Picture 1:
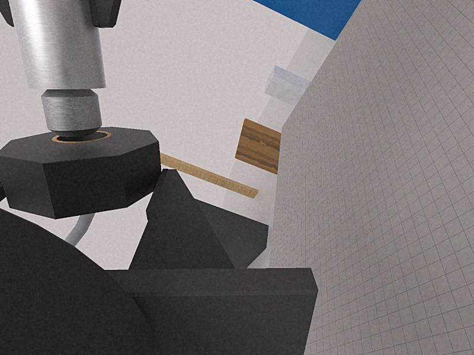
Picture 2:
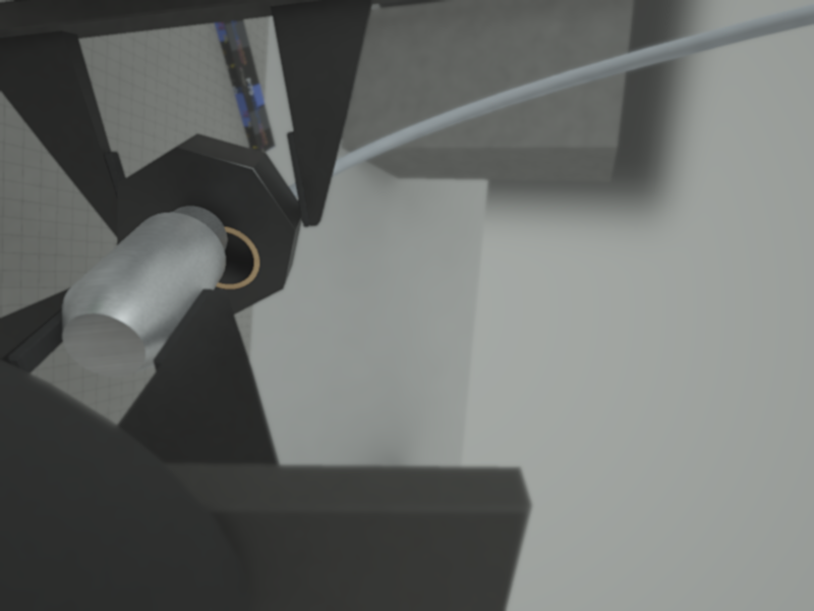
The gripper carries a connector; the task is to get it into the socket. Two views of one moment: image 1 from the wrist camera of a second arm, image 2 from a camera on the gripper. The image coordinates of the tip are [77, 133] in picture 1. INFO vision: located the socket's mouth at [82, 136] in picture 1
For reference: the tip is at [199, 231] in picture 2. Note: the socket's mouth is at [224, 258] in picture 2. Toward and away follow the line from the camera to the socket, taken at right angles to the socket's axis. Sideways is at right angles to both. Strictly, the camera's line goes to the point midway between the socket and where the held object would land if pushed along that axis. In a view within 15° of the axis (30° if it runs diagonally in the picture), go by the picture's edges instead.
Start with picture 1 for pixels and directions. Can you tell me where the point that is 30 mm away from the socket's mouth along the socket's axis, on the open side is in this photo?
[66, 42]

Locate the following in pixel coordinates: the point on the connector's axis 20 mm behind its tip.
[65, 66]

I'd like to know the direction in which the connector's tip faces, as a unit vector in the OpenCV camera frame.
[-0.01, 0.94, 0.34]

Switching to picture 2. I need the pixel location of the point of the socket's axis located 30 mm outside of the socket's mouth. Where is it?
[187, 314]

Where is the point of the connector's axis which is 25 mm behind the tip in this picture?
[162, 276]

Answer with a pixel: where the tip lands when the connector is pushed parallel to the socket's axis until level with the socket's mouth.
[203, 226]

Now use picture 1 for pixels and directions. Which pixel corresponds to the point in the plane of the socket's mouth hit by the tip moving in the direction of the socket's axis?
[78, 143]

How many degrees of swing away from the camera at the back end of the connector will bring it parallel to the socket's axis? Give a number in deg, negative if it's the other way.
-1

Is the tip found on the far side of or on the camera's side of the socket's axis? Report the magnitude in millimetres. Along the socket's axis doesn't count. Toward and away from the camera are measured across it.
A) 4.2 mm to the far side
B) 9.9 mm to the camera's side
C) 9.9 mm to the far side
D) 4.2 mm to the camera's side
B

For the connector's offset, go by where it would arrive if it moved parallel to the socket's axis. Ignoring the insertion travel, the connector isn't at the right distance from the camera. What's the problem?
It's too close to the camera.

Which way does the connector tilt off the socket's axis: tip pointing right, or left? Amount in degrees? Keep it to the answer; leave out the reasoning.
1° left
